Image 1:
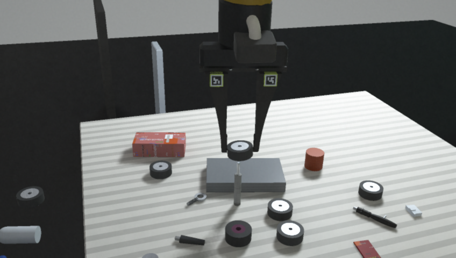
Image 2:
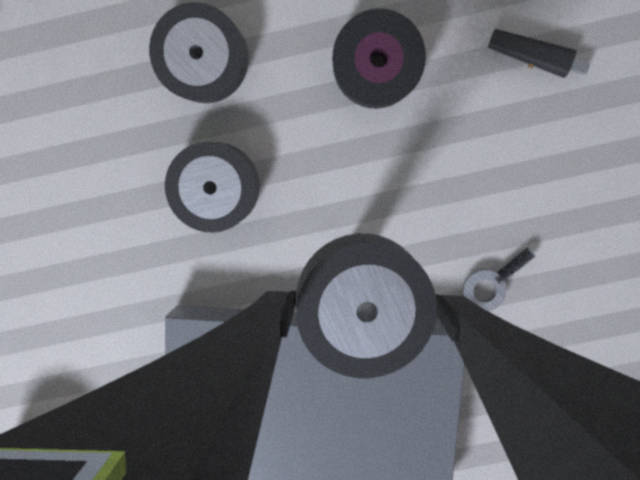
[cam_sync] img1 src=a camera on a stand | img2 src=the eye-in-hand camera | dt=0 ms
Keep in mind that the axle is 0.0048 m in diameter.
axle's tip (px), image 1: [238, 162]
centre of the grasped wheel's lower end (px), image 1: [240, 155]
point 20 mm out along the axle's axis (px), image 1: [238, 150]
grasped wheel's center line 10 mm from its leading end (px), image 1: [239, 148]
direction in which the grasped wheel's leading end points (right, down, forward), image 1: [0.05, 0.90, 0.43]
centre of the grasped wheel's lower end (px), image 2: [360, 296]
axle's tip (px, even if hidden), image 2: [365, 289]
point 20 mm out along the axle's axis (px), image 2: [368, 307]
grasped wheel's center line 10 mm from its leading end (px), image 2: [365, 306]
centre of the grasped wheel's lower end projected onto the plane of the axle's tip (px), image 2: [359, 284]
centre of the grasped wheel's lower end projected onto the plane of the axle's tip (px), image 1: [240, 163]

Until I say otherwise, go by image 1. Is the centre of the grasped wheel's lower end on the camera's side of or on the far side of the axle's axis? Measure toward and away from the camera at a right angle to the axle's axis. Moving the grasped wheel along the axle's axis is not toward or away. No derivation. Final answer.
camera's side

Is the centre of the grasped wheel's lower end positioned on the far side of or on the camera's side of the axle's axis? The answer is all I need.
camera's side

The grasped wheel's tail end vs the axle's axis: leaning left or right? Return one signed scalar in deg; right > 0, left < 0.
-5

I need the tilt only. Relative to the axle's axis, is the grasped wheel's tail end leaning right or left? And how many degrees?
left, 5 degrees

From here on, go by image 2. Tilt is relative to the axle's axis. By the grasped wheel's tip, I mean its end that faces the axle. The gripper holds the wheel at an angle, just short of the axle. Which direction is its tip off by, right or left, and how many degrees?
Left, 4 degrees

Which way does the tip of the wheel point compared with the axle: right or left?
Left

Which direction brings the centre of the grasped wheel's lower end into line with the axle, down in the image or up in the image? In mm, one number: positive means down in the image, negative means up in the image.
1.6

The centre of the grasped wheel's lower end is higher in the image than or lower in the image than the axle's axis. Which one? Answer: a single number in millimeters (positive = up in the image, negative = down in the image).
1.6
